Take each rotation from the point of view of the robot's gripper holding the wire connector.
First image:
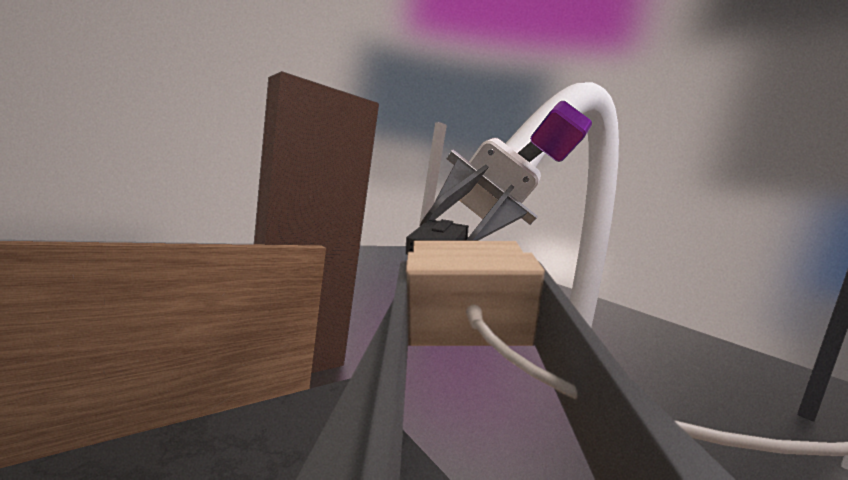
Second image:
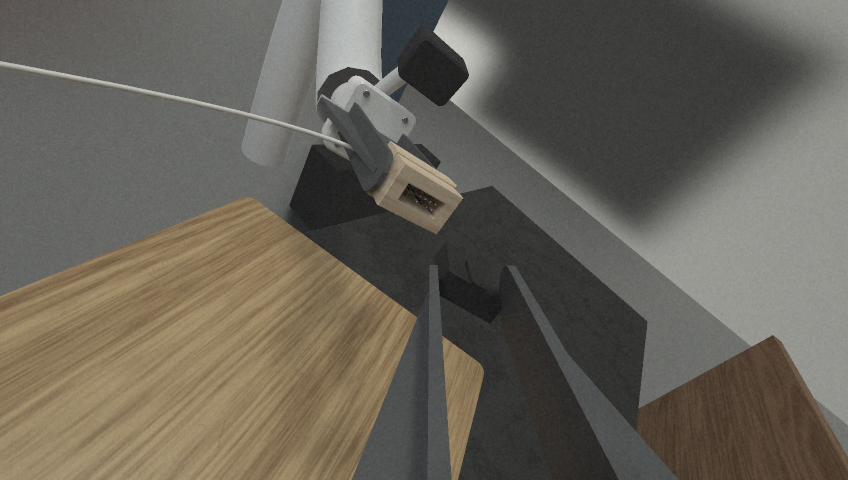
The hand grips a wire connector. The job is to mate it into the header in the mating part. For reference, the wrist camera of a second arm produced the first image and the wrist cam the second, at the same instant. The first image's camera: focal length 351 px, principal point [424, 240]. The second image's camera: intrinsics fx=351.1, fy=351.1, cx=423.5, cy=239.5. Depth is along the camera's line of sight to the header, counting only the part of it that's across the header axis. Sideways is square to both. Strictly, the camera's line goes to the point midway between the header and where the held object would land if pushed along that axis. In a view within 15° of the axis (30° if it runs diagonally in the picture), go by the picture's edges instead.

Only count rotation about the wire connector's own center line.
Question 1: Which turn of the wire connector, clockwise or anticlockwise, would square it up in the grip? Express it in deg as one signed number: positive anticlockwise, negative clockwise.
32
